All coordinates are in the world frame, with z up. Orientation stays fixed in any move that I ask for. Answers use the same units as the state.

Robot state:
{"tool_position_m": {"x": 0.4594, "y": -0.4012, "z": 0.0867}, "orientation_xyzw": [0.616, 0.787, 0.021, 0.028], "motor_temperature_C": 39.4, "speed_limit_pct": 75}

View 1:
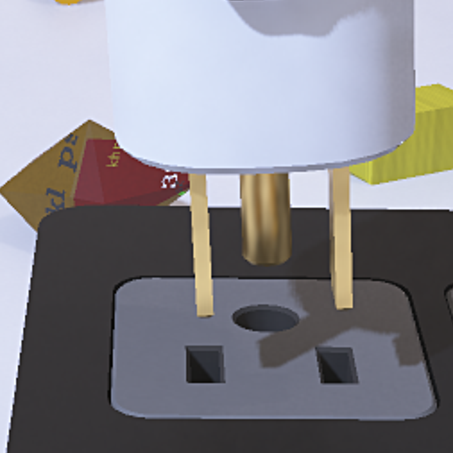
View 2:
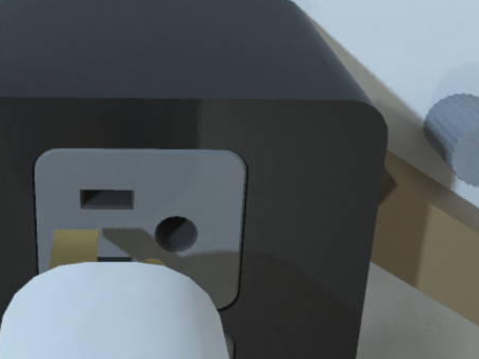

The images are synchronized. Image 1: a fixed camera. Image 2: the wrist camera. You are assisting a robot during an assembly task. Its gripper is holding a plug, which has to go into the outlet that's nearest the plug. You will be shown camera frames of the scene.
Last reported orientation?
[0.616, 0.787, 0.021, 0.028]
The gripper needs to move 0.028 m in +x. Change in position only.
{"x": 0.0280, "y": 0.0000, "z": 0.0000}
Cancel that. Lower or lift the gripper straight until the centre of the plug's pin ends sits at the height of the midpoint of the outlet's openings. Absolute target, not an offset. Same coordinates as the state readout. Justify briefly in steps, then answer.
Now at {"x": 0.4594, "y": -0.4012, "z": 0.0867}
Move by {"x": 0.0000, "y": 0.0000, "z": -0.0083}
x: 0.4594 + 0.0000 = 0.4594
y: -0.4012 + 0.0000 = -0.4012
z: 0.0867 - 0.0083 = 0.0784
Answer: {"x": 0.4594, "y": -0.4012, "z": 0.0784}
